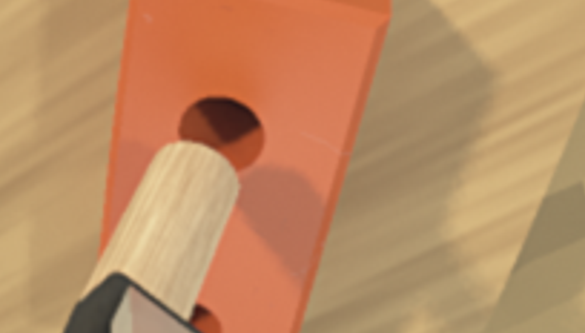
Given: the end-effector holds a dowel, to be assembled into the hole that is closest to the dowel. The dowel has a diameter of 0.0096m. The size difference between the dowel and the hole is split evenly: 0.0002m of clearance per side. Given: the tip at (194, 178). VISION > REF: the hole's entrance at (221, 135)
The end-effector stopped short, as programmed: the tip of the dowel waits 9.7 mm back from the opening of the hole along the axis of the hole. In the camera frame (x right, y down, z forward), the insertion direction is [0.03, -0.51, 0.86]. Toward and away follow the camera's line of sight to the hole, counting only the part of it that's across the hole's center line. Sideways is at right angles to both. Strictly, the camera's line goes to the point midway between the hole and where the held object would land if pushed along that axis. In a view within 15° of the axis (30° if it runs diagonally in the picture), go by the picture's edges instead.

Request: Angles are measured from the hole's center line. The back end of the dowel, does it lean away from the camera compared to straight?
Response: Yes
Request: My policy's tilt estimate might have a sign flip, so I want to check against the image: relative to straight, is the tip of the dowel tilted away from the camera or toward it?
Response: The tip is tilted toward the camera.
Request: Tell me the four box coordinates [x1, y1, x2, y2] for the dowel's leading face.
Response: [151, 142, 238, 213]
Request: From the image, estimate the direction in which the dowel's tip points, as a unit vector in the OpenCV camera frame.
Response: [0.15, -0.61, 0.78]
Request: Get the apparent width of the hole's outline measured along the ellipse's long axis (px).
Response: 88 px
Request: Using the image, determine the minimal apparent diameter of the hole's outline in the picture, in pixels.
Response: 75 px
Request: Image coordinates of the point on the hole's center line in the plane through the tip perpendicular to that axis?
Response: (205, 181)
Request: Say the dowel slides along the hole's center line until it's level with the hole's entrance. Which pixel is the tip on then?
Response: (211, 133)
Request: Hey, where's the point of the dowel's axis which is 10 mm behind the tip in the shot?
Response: (164, 244)
